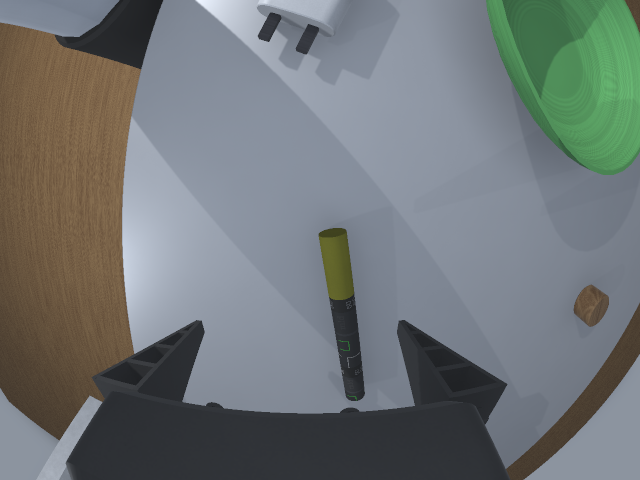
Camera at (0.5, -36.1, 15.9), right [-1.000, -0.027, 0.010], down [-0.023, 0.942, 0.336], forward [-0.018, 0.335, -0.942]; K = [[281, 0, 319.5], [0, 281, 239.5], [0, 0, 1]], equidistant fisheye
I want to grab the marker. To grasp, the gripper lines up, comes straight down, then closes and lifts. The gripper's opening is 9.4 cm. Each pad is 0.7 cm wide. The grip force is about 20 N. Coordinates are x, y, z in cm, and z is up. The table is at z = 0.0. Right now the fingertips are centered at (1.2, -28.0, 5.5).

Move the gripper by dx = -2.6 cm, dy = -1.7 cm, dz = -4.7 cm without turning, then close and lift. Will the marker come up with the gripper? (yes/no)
yes
